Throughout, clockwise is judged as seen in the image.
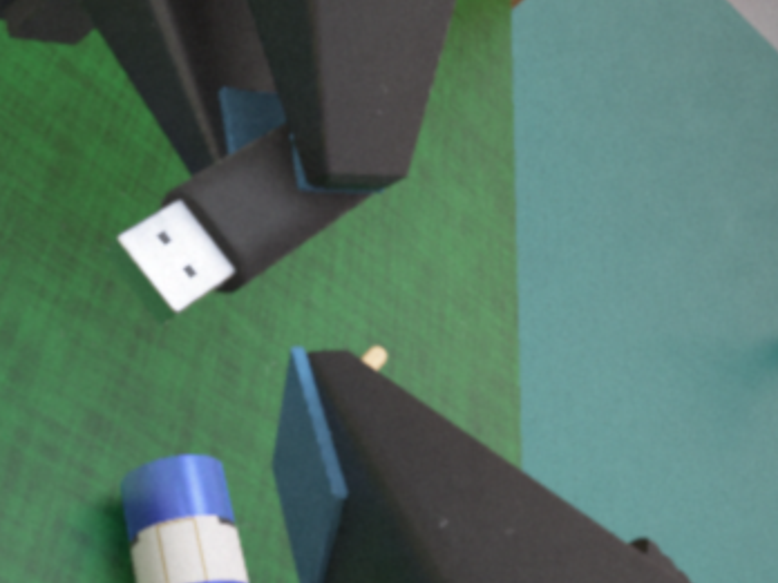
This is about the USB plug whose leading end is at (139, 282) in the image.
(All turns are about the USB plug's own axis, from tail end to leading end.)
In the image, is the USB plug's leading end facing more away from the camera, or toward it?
Toward

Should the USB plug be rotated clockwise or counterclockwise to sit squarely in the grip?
Clockwise

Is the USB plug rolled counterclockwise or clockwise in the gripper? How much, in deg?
15.8° counterclockwise
